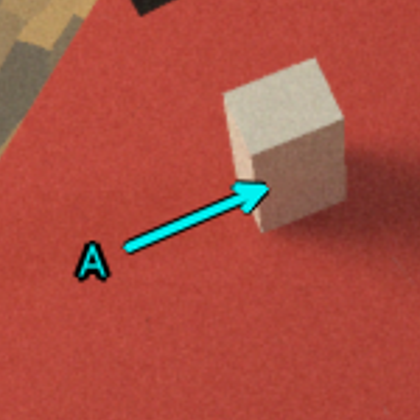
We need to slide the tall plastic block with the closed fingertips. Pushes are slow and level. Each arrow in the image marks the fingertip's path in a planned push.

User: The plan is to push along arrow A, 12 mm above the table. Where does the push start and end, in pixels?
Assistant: From [128, 247] to [262, 189]

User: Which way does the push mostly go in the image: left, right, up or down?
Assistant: right

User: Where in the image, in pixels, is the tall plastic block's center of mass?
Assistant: [287, 149]

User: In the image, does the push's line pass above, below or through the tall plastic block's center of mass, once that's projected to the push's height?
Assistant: Through it

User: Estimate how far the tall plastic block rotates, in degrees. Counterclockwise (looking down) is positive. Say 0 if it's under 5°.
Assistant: 0
